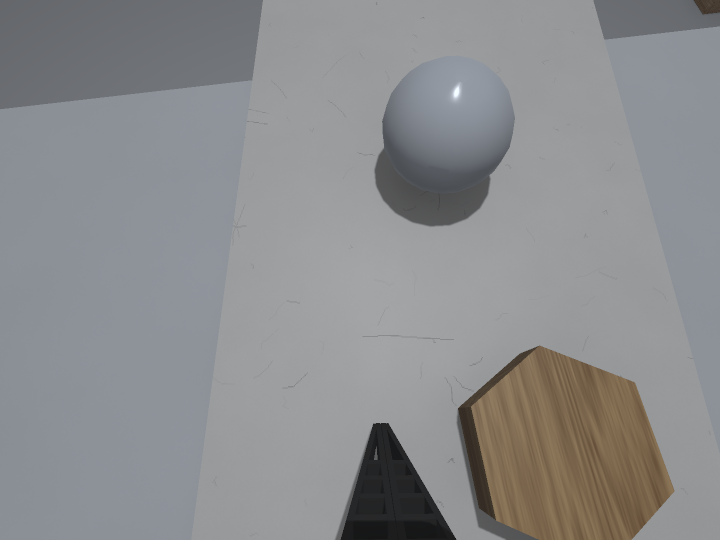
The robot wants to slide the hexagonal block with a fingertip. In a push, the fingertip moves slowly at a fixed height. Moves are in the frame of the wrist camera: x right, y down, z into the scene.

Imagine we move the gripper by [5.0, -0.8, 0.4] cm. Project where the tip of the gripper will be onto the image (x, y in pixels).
[502, 406]

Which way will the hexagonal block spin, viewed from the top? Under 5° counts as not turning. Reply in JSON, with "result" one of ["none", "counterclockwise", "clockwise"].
{"result": "clockwise"}
